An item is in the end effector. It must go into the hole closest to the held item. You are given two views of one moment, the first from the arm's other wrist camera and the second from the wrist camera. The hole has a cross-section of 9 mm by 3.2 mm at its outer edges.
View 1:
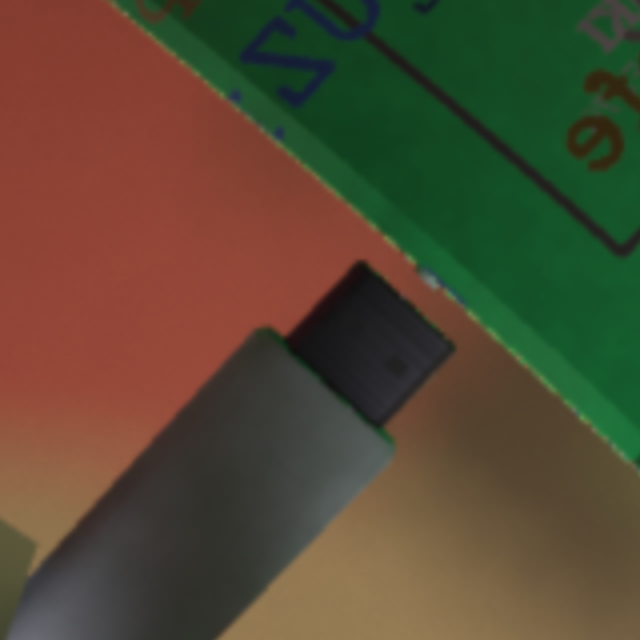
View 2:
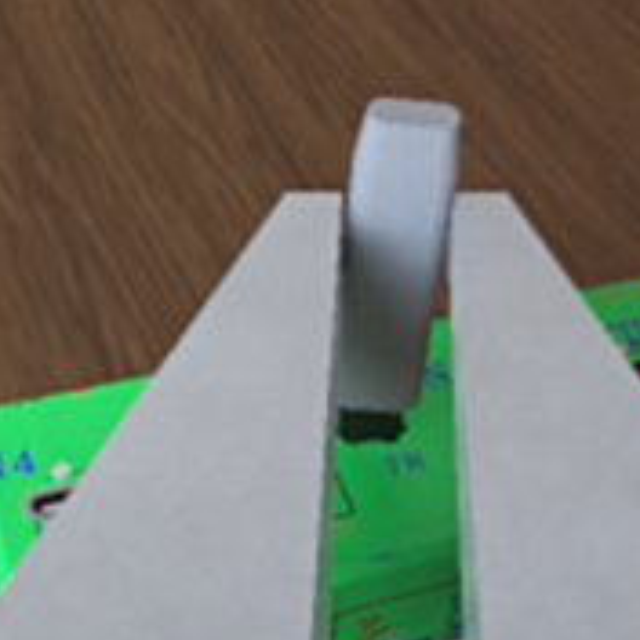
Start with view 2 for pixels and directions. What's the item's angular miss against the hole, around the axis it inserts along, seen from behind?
21.9 degrees clockwise

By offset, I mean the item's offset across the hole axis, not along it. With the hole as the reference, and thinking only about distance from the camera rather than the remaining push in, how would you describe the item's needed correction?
Further from the camera

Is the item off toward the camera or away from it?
toward

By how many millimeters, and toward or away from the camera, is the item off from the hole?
2.8 mm toward the camera.

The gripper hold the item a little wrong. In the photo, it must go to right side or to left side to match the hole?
Right side

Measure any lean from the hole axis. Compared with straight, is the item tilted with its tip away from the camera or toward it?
It's tilted with its tip toward the camera.

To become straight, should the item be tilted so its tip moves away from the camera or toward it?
It should be tilted so its tip moves away from the camera.
